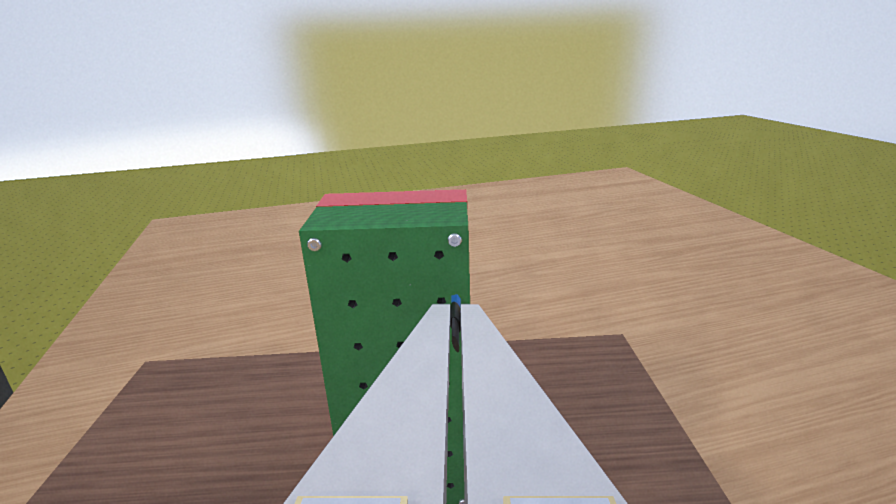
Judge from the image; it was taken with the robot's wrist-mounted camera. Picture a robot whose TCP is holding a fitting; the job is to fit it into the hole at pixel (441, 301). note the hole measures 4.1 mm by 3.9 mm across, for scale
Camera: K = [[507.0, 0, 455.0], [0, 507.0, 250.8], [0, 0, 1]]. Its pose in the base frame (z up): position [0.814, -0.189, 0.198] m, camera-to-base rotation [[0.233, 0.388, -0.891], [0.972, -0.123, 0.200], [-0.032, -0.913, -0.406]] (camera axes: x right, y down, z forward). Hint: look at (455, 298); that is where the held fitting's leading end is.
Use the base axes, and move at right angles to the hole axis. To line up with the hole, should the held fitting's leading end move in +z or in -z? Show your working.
Move right ≈ -5.6 mm, along [0.23, 0.97, -0.05]
Move away from the camera ≈ 4.0 mm, along [-0.01, -0.05, -1.00]
z: -5.6 × -0.05 + 4.0 × -1.0 = -3.7 mm
Final answer: -z

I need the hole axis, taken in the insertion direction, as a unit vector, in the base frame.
[-0.97, 0.23, 0.00]

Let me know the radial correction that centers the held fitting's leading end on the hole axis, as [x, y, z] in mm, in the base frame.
[-1.3, -5.7, -3.8]

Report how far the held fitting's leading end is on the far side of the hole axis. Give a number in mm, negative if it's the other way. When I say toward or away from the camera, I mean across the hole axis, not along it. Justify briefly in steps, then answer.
Leading end at (455, 298), hole at (441, 301)
Gap along the axis ≈ 4.8 mm
Pushed straight in, it lands at (455, 292)
Its miss has a component of 8.8 px towards the camera
Scale that way ≈ 2.17 px/mm
Offset = 8.8 / 2.17 = 4.1 mm
Final answer: -4.1

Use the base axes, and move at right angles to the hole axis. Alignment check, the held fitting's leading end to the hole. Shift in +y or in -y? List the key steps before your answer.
Move right ≈ -5.6 mm, along [0.23, 0.97, -0.05]
Move away from the camera ≈ 4.0 mm, along [-0.01, -0.05, -1.00]
y: -5.6 × 0.97 + 4.0 × -0.05 = -5.6 mm
Final answer: -y

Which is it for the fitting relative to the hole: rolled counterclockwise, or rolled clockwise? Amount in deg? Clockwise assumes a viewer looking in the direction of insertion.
Unclear from this view: somewhere between 1° counterclockwise and 31° counterclockwise. A closer look or another angle would help.

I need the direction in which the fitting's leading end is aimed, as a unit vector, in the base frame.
[-0.96, 0.23, -0.15]

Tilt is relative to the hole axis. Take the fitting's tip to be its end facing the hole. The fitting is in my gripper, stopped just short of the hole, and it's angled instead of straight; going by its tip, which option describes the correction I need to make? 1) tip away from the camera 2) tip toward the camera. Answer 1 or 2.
2

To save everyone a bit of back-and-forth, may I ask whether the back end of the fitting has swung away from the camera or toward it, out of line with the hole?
Toward

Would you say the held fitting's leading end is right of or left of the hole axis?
right

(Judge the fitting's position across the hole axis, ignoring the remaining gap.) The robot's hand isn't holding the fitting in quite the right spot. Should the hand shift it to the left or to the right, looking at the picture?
It should shift it to the left.

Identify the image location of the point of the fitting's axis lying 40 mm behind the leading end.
(455, 342)

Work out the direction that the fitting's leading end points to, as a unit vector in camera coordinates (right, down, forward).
[0.00, -0.26, 0.97]

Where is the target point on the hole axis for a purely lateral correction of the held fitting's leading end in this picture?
(441, 307)
